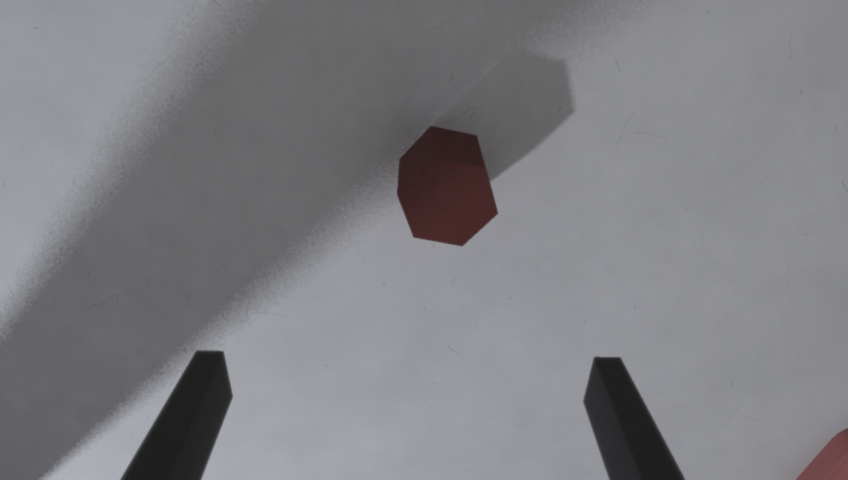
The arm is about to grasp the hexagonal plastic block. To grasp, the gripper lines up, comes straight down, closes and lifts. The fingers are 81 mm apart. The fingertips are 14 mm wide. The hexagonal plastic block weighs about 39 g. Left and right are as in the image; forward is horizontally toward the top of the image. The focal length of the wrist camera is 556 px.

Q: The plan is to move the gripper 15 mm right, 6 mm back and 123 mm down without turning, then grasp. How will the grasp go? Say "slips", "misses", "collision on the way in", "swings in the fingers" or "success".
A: success
